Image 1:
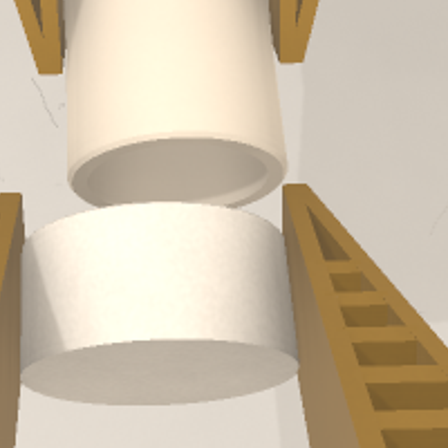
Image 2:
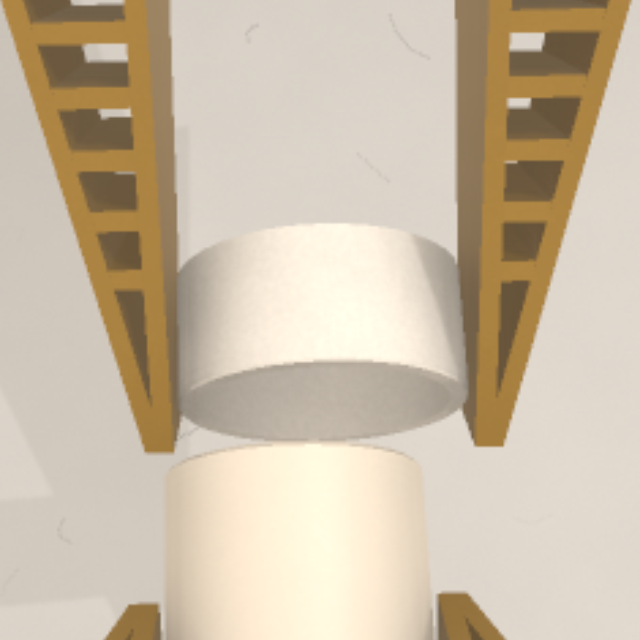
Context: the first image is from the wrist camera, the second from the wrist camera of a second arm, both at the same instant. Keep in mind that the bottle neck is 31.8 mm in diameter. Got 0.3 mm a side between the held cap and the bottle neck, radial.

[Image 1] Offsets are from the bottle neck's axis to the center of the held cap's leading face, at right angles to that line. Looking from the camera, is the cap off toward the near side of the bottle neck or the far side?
Far side

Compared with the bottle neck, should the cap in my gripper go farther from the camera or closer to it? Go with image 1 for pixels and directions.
It should go closer to the camera.
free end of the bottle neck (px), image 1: (177, 180)
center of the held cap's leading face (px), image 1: (152, 248)
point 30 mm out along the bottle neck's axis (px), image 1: (192, 402)
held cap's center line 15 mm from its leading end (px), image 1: (158, 359)
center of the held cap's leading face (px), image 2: (323, 405)
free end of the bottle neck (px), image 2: (293, 472)
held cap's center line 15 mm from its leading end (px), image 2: (318, 295)
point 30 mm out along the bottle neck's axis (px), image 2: (284, 248)
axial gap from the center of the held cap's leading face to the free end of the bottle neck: 9.0 mm
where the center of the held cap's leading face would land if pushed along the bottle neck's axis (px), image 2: (326, 474)
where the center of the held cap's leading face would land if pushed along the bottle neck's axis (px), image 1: (149, 186)

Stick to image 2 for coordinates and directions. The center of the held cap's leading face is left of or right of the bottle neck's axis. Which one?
right

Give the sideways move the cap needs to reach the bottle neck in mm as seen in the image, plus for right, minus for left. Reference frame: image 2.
-4.1 mm

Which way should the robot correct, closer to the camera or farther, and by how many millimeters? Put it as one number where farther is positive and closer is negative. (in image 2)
-2.0 mm

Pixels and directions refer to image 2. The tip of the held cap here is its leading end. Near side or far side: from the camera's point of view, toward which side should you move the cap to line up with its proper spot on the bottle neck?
Near side
